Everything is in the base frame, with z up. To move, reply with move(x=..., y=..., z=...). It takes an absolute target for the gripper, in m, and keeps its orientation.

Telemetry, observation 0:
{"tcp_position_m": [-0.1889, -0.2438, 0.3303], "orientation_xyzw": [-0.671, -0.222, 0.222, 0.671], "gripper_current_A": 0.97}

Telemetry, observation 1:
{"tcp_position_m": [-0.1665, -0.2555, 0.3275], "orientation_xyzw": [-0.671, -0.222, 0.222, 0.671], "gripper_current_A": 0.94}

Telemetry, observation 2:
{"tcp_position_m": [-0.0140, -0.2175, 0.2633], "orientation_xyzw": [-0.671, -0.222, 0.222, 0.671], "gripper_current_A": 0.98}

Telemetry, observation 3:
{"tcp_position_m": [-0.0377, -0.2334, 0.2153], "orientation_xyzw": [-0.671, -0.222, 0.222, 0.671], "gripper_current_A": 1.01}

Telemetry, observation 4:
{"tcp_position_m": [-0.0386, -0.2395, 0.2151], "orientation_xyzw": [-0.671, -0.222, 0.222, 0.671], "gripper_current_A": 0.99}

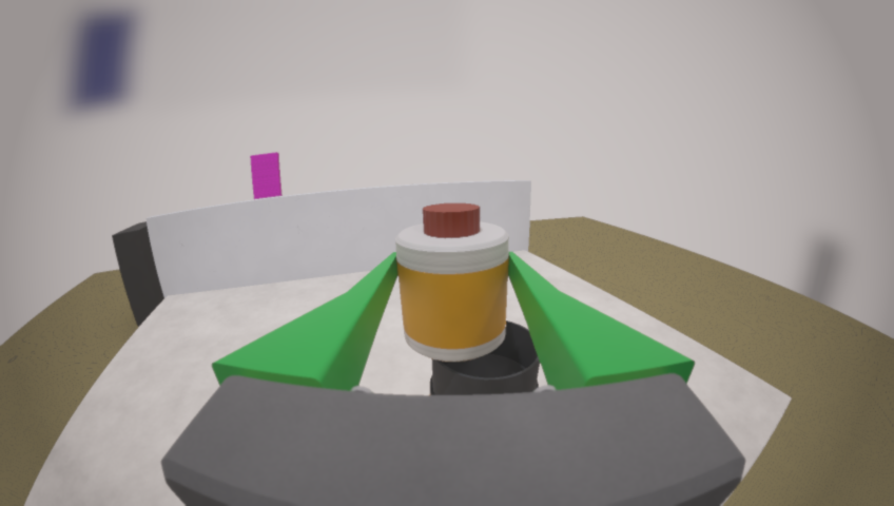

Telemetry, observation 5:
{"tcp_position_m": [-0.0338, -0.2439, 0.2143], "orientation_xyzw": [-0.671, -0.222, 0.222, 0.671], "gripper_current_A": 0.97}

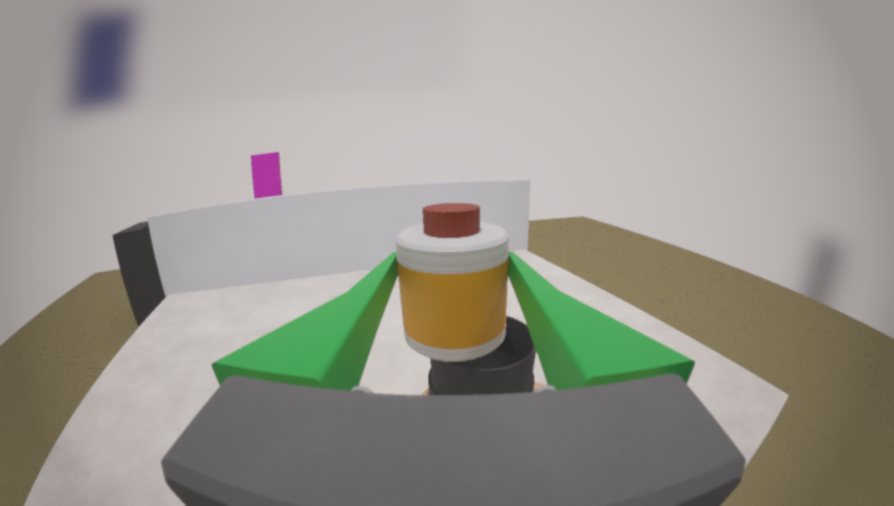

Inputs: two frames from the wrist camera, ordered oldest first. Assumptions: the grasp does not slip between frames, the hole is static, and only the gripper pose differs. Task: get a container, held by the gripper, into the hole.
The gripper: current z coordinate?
0.2143 m

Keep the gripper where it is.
move(x=-0.0338, y=-0.2439, z=0.2143)
